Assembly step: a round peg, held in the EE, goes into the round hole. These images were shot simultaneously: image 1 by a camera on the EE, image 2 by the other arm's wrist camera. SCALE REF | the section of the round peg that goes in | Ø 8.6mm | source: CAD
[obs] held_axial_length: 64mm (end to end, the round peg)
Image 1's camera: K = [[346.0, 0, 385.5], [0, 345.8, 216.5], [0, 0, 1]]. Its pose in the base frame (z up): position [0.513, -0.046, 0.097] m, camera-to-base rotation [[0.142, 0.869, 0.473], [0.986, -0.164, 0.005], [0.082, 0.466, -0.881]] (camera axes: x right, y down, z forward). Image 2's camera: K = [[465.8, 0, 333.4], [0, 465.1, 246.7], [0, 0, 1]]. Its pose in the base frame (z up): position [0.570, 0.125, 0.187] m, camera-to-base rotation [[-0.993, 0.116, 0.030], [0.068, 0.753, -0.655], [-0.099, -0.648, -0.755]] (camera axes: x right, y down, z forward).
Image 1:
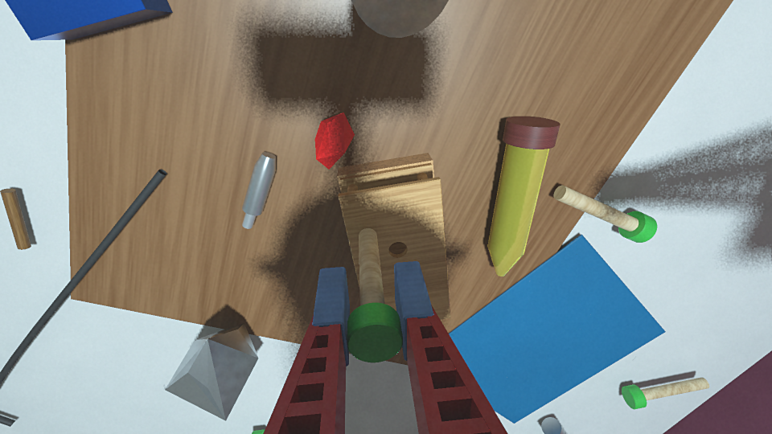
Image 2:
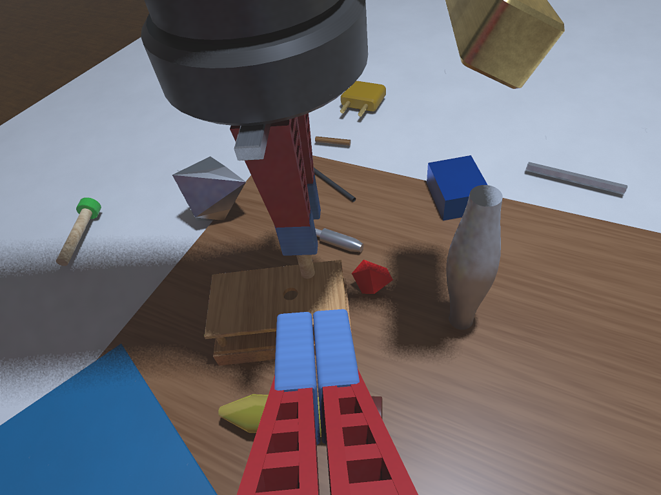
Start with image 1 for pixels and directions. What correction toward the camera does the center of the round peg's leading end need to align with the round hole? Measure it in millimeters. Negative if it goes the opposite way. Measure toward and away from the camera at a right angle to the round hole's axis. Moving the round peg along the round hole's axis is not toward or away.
-11.2
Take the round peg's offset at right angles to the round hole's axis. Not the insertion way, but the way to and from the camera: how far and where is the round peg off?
11.2 mm too close to the camera
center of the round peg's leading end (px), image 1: (367,236)
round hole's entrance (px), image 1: (398,249)
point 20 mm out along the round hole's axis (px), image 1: (403,275)
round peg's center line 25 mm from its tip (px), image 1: (370,268)
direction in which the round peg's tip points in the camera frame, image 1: [-0.08, -0.47, 0.88]
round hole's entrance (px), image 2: (290,293)
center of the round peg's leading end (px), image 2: (308,273)
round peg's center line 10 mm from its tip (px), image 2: (305,263)
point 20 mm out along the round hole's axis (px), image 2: (284,274)
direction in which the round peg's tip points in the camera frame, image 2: [0.10, 0.65, 0.76]
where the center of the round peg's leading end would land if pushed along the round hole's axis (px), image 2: (308,274)
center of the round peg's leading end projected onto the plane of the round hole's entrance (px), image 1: (367,234)
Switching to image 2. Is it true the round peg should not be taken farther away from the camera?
Yes
